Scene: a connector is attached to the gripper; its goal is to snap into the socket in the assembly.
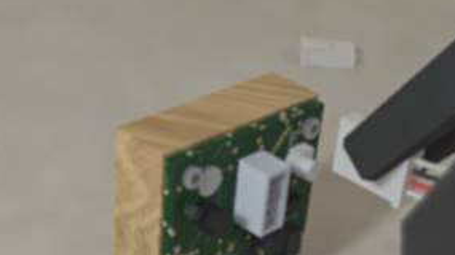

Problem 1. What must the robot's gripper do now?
Move the connector 21.8 mm down in the image and 4.1 mm toward the camera. Then slide it straight in.
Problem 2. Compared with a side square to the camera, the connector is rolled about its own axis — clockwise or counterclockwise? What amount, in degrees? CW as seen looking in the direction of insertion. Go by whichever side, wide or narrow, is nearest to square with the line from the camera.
32° counterclockwise
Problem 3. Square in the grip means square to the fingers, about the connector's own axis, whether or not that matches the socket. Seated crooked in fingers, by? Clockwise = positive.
-26°
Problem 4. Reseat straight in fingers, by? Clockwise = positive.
+26°
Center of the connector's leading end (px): (342, 140)
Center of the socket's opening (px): (275, 201)
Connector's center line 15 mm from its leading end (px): (388, 164)
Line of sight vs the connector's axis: 59°
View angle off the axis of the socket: 57°
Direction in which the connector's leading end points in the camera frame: [-0.72, -0.50, 0.47]
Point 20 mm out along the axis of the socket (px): (333, 235)
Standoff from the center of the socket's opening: 6.9 mm
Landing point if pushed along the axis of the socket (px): (322, 130)
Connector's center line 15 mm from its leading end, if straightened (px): (388, 164)
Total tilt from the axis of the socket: 0°
